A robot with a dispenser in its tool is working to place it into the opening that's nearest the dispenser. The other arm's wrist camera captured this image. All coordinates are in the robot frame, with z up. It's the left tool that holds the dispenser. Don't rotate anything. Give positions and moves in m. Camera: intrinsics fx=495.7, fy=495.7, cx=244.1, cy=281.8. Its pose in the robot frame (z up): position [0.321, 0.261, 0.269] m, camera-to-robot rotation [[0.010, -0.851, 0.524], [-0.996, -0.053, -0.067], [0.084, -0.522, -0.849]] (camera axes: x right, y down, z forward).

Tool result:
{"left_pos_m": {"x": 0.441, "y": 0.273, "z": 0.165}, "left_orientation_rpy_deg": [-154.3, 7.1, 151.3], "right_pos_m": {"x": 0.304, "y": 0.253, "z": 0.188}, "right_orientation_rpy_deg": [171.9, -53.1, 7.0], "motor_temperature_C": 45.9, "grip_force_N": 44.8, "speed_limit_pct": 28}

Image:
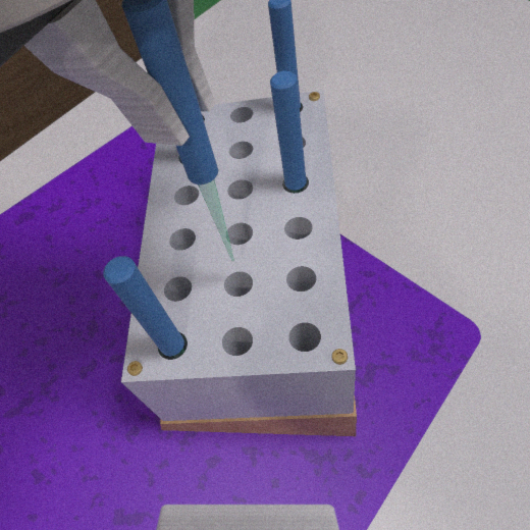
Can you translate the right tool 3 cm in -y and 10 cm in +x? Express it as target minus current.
{"x": 0.100, "y": -0.030, "z": 0.000}
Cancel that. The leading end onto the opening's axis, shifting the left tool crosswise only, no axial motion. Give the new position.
{"x": 0.438, "y": 0.273, "z": 0.165}
